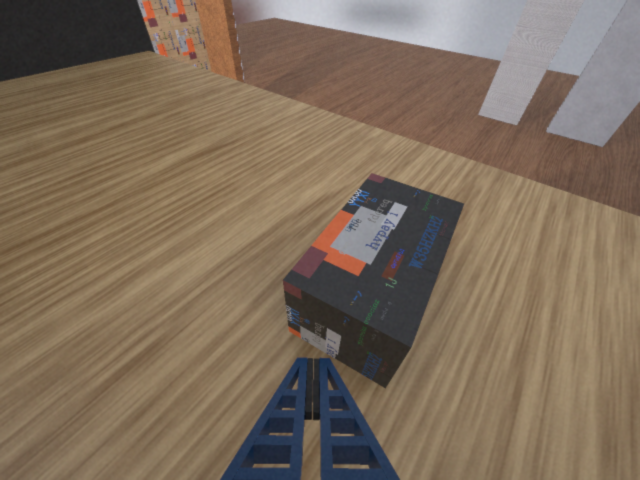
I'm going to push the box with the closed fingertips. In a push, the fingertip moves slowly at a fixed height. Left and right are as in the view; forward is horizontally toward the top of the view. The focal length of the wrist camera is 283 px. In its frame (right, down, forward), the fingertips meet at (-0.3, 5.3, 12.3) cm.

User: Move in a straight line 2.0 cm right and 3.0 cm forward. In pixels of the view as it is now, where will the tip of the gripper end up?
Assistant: (353, 302)

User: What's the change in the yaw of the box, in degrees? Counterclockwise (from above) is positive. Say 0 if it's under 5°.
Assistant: 0

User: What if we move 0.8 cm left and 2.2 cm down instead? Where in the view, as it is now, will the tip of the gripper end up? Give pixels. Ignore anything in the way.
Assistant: (296, 378)

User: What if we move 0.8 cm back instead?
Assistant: (313, 381)

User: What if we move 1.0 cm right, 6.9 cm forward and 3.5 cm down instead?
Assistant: (329, 278)

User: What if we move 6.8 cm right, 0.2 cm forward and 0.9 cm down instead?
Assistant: (457, 365)
